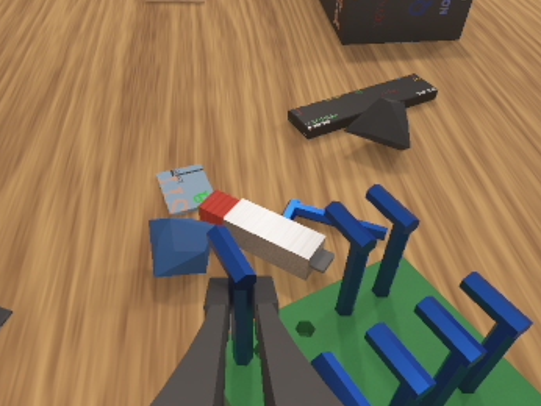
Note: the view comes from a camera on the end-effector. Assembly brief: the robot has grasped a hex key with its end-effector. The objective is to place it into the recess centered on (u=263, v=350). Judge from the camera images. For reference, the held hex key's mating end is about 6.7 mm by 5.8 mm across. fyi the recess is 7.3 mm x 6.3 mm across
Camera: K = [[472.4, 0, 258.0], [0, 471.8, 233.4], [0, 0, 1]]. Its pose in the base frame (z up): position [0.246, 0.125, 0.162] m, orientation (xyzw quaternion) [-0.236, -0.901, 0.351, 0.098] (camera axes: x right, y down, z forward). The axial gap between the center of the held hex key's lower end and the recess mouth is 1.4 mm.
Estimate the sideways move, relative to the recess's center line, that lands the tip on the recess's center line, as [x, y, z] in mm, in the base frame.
[-7.8, 0.2, 0.0]
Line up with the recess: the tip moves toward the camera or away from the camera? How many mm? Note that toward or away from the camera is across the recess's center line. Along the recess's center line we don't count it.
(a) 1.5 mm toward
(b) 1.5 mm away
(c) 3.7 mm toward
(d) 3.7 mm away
d
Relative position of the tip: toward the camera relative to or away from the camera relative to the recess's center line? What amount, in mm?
toward, 3.7 mm
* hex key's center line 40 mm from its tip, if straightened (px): (240, 286)
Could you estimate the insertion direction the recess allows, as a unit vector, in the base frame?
[0.00, 0.00, -1.00]
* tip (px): (242, 358)
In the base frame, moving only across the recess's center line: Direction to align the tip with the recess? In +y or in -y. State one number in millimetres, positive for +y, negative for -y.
0.2
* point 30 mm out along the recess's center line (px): (265, 299)
